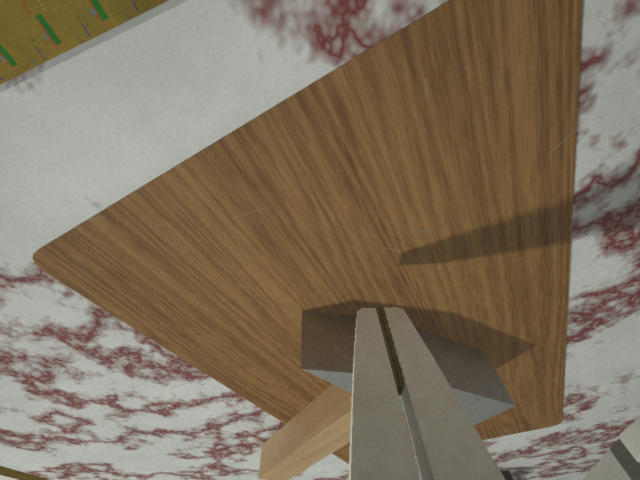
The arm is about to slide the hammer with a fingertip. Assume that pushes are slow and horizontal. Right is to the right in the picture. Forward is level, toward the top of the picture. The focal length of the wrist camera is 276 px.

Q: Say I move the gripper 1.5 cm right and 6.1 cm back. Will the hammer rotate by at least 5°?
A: Yes
